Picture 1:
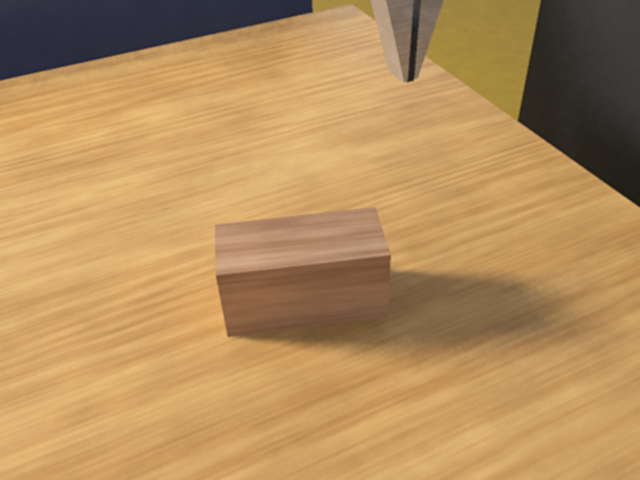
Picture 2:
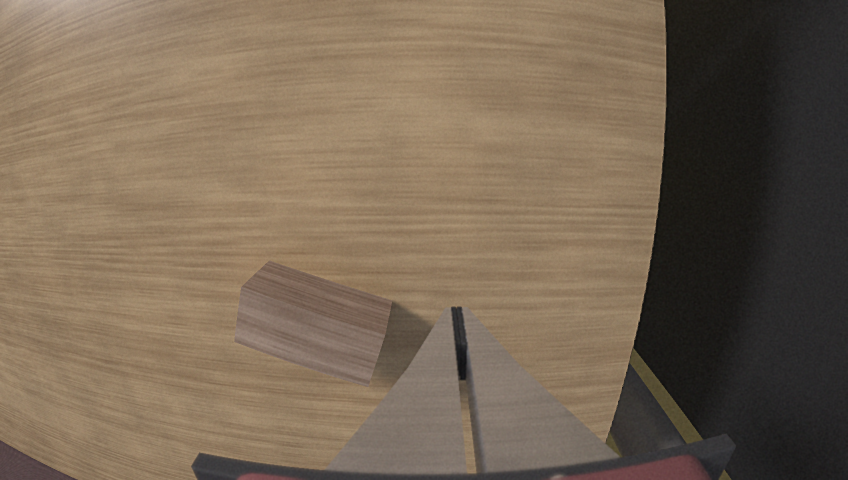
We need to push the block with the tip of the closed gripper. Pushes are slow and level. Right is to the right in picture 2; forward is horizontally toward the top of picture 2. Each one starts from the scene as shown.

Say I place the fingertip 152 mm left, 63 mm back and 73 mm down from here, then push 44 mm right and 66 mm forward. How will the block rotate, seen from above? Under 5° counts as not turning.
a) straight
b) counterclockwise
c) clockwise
c

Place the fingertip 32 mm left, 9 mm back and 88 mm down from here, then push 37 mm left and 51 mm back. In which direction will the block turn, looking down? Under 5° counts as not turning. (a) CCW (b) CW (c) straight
b

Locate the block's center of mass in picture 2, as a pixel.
(314, 321)

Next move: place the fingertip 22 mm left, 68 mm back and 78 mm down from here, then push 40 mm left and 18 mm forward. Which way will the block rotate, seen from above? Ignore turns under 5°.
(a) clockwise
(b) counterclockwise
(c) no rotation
c

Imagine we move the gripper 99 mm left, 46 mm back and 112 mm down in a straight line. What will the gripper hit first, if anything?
The block

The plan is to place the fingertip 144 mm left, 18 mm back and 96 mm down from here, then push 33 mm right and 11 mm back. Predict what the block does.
It slides along with almost no turn.

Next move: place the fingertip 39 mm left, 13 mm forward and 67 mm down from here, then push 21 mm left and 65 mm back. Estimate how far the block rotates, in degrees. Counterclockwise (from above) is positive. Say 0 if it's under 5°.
-34

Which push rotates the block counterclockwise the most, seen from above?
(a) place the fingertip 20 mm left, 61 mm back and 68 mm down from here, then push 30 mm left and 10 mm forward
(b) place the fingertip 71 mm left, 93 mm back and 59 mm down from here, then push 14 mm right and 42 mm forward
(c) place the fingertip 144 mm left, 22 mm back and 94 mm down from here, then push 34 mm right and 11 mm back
(b)

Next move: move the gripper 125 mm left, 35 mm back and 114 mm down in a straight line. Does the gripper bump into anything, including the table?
Yes.
